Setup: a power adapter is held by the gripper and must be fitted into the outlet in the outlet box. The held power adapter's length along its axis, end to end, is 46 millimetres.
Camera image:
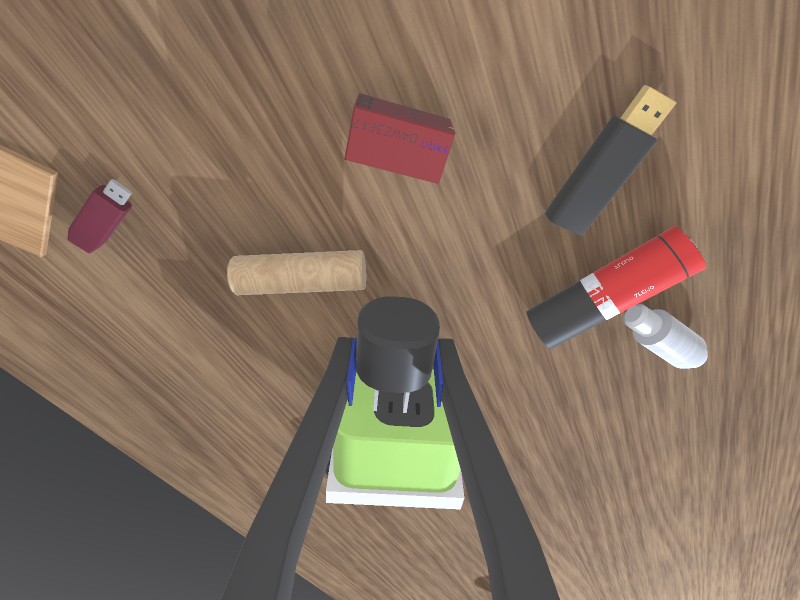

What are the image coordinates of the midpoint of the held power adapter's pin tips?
(390, 397)
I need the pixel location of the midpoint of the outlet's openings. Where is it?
(404, 399)
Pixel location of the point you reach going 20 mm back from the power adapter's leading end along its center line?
(393, 365)
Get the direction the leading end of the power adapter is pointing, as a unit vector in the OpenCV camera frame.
[-0.09, 0.80, 0.60]
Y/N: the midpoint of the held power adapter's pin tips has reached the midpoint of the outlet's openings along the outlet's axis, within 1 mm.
No
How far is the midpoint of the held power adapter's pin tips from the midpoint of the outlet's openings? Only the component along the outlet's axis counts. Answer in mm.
12.1 mm
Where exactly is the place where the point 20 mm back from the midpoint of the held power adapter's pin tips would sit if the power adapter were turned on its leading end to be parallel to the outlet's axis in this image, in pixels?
(394, 365)
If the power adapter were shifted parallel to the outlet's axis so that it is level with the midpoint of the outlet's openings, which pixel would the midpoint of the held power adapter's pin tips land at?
(388, 414)
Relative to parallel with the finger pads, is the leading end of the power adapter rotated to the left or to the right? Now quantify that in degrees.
Left, 4°
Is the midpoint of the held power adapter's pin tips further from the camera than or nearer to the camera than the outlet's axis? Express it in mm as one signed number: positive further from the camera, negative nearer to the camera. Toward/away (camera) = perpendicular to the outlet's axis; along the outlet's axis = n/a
-10.2
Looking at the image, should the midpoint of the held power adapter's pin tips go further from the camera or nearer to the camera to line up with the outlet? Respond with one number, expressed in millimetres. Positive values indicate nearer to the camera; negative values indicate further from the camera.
-10.2
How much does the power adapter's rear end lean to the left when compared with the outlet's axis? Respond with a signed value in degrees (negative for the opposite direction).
0
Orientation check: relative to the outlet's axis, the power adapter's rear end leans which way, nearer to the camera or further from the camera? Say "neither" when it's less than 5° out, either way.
neither
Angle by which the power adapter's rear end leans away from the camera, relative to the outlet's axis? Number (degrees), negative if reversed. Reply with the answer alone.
0
